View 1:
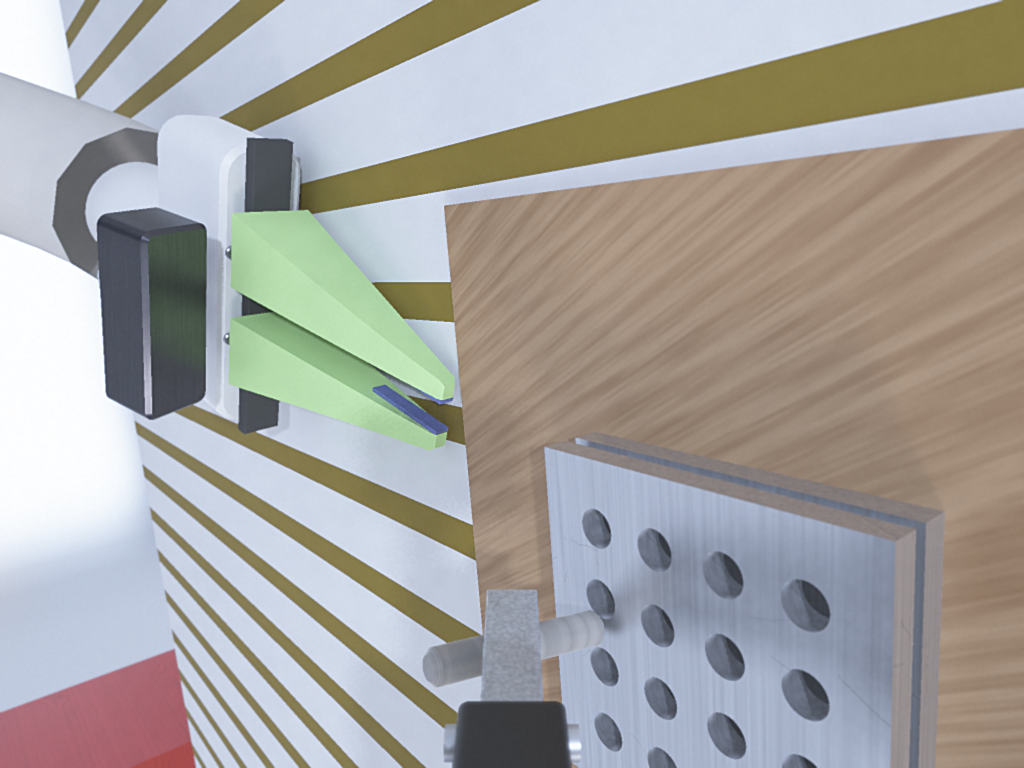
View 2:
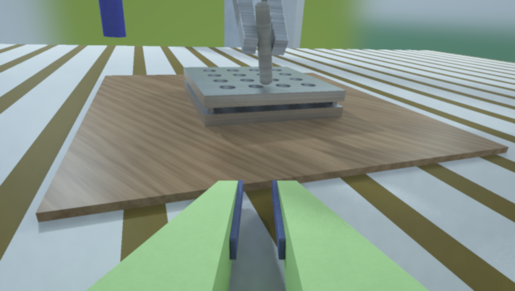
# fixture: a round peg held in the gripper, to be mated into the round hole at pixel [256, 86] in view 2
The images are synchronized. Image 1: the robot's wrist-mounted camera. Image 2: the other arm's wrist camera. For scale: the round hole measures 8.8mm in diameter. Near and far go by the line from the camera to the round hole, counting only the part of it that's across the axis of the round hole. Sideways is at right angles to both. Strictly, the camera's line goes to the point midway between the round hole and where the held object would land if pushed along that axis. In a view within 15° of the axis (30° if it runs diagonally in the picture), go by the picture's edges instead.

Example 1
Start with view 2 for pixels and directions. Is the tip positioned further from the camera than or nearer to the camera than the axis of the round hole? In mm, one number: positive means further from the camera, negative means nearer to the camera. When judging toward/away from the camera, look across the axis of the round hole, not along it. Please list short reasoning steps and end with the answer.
View 2: tip at x=266, y=83, round hole at x=256, y=86
View 1: tip at x=597, y=626, round hole at x=600, y=599
Let g be the gap along the axis, d the offset away from view 2's camera, and s the offset to the right in view 2
s ≈ 5.5 mm
In view 2 it looks 1.9 mm out along the axis: 0.98 g + 0.22 d = 1.9
In view 1 it looks 4.8 mm across the axis (down is positive): 0.83 d + 0.56 s = 4.8
Solving: g = 1.5 mm, d = 2.1 mm
=> 2.1

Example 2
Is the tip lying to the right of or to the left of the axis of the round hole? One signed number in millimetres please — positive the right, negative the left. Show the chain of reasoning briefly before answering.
Tip at x=266, y=83, round hole at x=256, y=86
Gap along the axis ≈ 1.5 mm
Pushed straight in, it lands at x=266, y=86
Its miss has a component of 9.9 px to the right
Scale that way ≈ 1.81 px/mm
Offset = 9.9 / 1.81 = 5.5 mm
=> 5.5

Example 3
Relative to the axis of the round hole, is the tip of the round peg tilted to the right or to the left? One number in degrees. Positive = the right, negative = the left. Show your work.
Tip at x=266, y=83
30 mm back along its center line: x=263, y=26
If it were straight, that would be at x=269, y=25
The difference has a component of 6.5 px to the left
At about 1.97 px/mm, that's 6.5 / 1.97 = 3.3 mm
Its back end leans asin(3.3 / 30) = 6° that way, so its tip points to the right
=> 6

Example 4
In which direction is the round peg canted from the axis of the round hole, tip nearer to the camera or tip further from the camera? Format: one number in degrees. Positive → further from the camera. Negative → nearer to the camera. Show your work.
If it were straight, the round peg would be seen about 78° from end-on
It's seen about 70° from end-on
Its back end leans 78 - 70 = 8° nearer to the camera, so its tip points further from the camera
=> 8
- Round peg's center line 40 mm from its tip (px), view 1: x=431, y=667
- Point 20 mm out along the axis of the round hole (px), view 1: x=528, y=633
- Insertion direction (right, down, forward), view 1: [0.79, -0.18, 0.59]
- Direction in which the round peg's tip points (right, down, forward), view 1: [0.84, -0.02, 0.55]
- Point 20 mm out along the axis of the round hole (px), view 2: x=258, y=48
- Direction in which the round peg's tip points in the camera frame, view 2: [0.06, 0.85, 0.52]
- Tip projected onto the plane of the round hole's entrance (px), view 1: x=602, y=624

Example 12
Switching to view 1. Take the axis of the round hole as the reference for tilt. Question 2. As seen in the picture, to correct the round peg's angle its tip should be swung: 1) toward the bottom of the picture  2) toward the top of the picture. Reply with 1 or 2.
2

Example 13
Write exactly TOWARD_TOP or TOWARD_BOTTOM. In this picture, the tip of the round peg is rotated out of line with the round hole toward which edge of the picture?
TOWARD_BOTTOM
